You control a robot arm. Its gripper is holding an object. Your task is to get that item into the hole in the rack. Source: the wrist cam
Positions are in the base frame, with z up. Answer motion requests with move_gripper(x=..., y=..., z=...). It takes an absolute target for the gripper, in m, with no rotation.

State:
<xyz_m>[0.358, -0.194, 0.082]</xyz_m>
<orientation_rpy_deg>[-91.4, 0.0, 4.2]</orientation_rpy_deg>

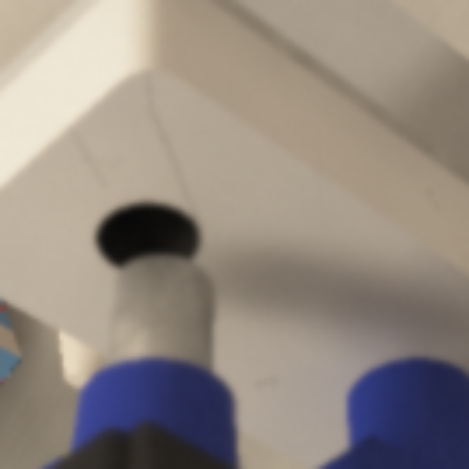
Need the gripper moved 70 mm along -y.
move_gripper(x=0.358, y=-0.264, z=0.082)
